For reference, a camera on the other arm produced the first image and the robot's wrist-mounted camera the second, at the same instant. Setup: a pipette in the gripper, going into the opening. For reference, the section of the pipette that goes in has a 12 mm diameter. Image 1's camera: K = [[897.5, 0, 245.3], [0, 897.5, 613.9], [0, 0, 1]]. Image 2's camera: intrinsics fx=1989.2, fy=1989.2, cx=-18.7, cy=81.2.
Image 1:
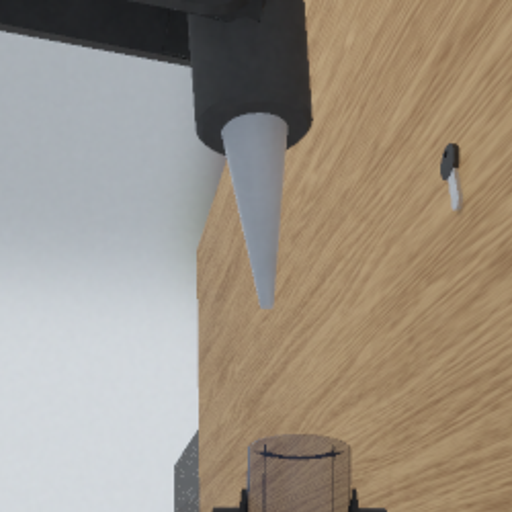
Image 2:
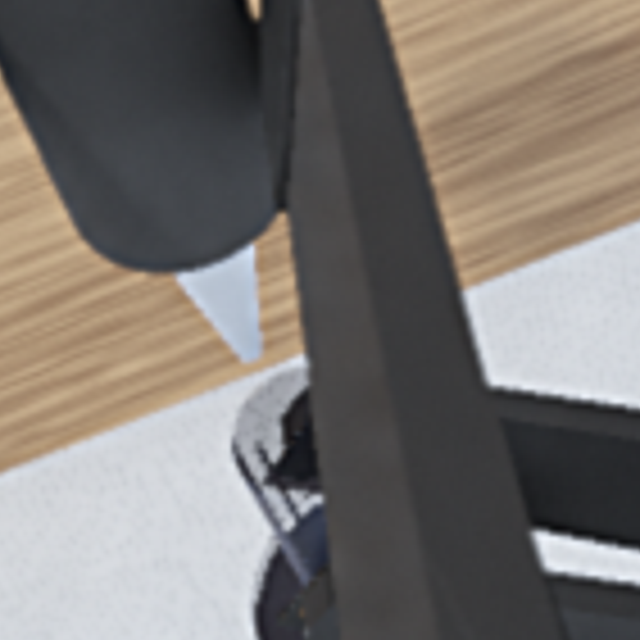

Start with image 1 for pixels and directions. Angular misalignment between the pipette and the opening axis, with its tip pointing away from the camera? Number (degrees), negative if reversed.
5

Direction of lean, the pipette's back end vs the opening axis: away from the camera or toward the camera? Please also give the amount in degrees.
Toward, 5 degrees

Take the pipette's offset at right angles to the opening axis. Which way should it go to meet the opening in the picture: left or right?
Right

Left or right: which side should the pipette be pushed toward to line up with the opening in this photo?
right

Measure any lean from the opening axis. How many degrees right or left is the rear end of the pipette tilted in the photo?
5° left.

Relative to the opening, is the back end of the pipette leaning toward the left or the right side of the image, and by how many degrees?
Toward the left side, 5 degrees

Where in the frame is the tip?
[267, 307]

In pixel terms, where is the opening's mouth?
[299, 447]

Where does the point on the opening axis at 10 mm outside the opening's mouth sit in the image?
[299, 392]

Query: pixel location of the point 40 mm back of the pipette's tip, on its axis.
[251, 85]

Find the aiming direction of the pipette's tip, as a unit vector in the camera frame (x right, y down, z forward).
[0.07, 1.00, 0.01]

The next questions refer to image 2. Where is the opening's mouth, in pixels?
[309, 431]

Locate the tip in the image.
[249, 351]

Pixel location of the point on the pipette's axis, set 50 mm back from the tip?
[133, 57]

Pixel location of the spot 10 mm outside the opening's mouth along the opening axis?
[285, 383]

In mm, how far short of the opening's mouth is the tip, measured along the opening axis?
25.7 mm

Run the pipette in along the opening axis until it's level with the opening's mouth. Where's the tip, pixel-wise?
[315, 477]

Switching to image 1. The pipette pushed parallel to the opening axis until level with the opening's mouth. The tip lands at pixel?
[265, 447]
